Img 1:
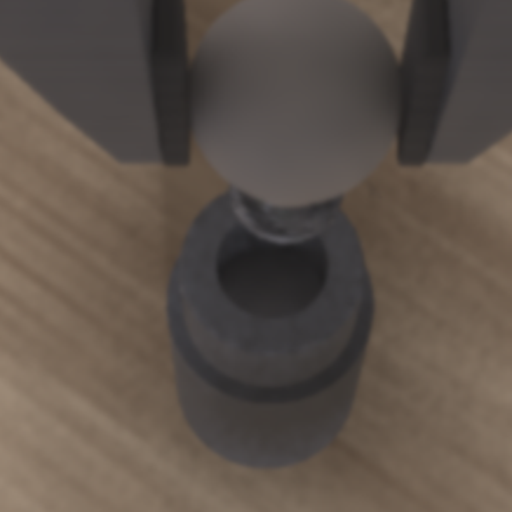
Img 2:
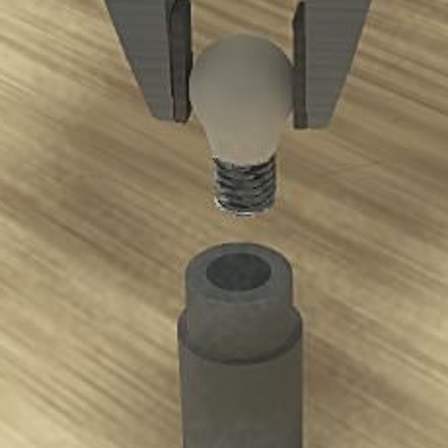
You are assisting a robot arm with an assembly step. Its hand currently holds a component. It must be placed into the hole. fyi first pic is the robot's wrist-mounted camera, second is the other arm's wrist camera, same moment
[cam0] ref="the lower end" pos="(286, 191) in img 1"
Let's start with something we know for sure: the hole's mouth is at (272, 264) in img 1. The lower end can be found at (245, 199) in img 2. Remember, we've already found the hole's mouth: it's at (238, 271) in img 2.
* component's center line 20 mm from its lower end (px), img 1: (292, 115)
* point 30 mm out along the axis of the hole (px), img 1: (277, 156)
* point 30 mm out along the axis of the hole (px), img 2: (235, 137)
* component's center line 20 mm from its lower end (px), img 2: (243, 109)
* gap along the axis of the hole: 15.0 mm
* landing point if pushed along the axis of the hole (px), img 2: (246, 264)
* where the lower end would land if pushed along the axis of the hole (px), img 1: (282, 242)

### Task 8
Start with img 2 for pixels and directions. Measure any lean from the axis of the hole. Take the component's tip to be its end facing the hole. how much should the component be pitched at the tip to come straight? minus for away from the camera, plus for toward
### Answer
+2°

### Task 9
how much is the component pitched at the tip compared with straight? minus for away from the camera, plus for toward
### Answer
-2°

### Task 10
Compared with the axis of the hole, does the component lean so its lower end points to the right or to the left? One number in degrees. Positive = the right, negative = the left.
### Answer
0

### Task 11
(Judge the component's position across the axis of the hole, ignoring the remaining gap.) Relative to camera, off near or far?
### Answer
Far
